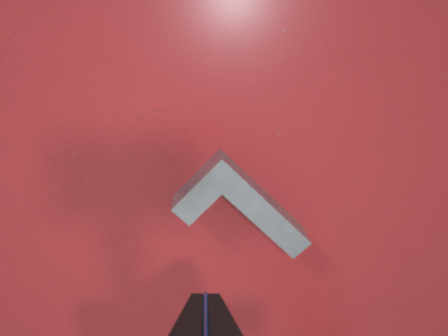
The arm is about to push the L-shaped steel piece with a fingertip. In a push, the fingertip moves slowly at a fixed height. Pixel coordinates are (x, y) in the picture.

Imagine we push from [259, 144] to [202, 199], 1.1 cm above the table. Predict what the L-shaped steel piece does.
It slides, and turns counterclockwise by about 45° (seen from above).
